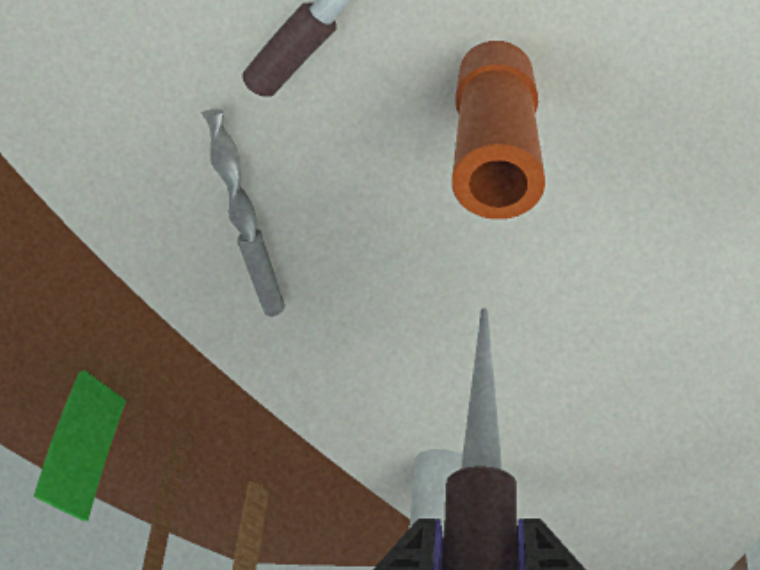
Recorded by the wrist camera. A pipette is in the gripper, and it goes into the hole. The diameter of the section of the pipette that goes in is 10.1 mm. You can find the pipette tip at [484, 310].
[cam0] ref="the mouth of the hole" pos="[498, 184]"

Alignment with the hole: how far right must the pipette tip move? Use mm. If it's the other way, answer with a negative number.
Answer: 3.6
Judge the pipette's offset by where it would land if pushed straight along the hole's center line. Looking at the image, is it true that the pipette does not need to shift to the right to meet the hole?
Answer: No
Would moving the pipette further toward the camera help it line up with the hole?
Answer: Yes
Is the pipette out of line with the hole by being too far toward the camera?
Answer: No
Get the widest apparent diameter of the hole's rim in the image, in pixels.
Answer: 59 px
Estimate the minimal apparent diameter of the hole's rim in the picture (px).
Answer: 47 px
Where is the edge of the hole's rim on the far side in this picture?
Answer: [498, 207]
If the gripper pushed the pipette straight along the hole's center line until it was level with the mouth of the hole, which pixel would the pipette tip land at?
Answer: [484, 284]
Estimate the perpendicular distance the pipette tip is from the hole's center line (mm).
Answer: 36.2 mm
